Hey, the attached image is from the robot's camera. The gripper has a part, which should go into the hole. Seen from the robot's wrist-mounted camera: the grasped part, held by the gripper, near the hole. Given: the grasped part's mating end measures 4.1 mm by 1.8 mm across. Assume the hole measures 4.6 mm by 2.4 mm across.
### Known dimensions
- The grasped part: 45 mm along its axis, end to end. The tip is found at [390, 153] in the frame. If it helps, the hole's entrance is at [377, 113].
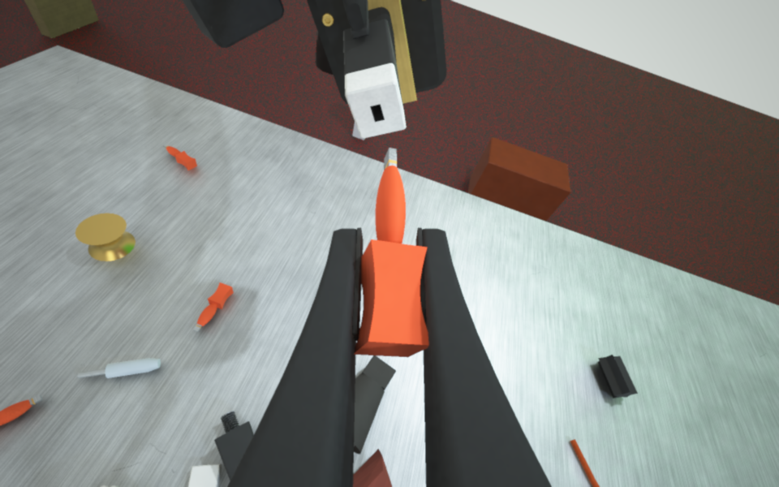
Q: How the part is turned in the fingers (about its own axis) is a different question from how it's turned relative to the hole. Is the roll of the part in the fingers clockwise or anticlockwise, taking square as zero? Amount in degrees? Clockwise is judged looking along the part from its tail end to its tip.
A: 17° clockwise
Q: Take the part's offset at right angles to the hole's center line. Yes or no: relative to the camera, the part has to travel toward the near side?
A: Yes
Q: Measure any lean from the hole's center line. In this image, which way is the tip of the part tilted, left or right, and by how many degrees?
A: Right, 5 degrees
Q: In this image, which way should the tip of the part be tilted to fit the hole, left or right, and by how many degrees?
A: Left, 5 degrees
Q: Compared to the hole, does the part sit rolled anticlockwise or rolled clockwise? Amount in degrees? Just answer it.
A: 29° clockwise
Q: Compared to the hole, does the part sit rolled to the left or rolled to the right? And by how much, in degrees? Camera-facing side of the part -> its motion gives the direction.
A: 29° right
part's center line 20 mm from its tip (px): [390, 227]
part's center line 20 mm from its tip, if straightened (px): [398, 226]
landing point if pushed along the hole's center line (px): [387, 131]
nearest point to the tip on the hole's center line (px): [379, 136]
